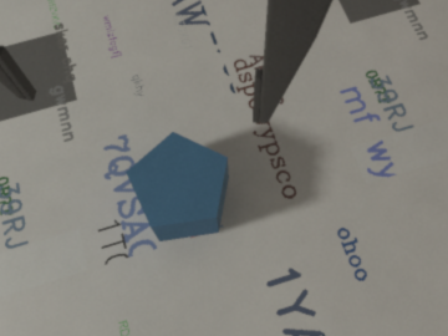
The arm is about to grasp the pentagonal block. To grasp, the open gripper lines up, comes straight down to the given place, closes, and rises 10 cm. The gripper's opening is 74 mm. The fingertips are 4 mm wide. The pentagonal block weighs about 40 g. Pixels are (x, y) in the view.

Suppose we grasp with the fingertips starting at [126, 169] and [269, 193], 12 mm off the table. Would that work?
Yes.
